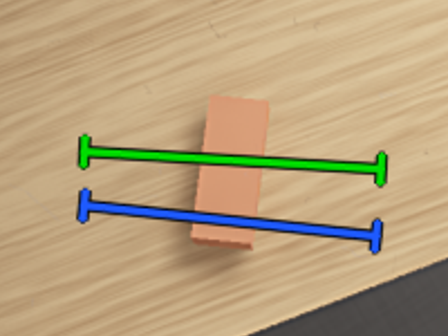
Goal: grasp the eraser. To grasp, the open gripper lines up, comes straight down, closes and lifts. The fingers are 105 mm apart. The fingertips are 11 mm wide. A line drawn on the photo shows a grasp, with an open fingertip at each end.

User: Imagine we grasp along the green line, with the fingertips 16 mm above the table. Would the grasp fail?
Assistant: Yes
